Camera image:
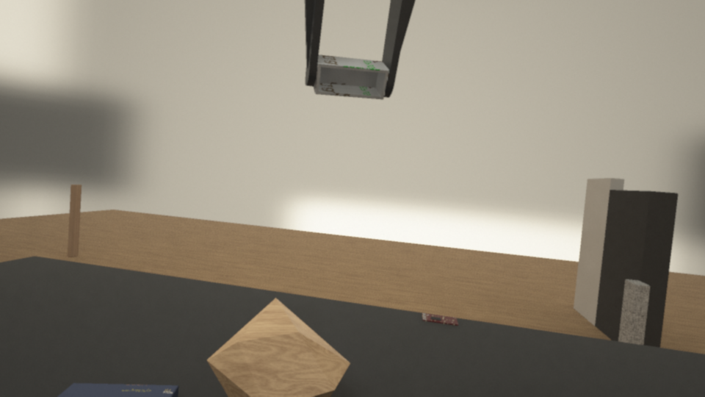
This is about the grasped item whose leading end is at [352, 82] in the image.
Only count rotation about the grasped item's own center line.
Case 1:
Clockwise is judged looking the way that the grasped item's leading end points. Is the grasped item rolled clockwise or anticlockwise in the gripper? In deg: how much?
4 degrees clockwise
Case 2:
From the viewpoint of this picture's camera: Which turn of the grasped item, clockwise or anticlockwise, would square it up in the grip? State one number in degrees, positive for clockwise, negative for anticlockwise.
4
